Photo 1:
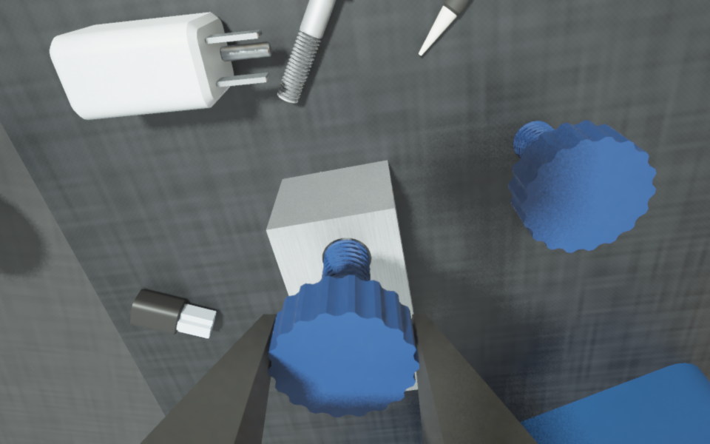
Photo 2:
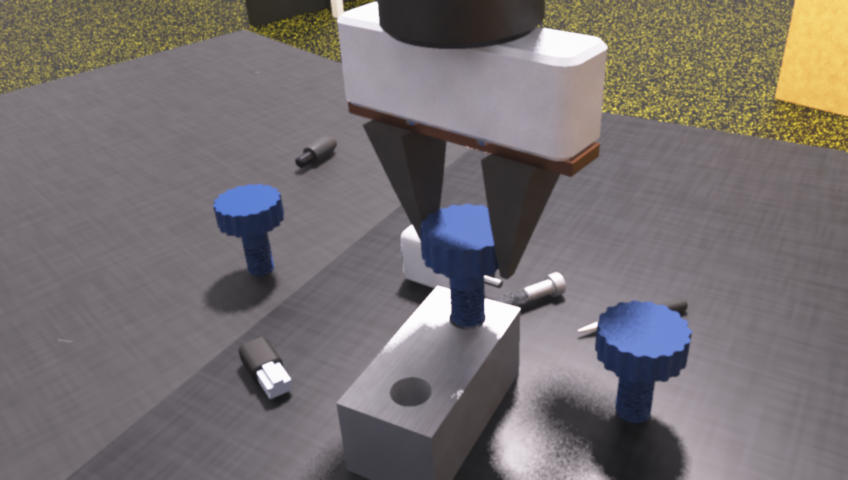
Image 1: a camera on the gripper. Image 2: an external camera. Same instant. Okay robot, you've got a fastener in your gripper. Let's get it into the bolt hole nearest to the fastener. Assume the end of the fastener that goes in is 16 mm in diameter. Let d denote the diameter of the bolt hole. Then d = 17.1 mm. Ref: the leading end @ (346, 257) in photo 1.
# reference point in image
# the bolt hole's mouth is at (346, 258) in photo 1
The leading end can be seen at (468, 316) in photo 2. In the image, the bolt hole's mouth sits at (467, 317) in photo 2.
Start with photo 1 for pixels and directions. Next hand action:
It's lined up and straight, so slide it straight in.
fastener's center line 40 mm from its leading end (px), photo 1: (344, 345)
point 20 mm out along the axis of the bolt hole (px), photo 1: (345, 296)
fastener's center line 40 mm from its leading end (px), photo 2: (465, 242)
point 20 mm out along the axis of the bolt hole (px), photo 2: (466, 281)
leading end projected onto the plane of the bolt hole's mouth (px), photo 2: (468, 317)
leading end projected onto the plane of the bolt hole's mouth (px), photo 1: (346, 257)
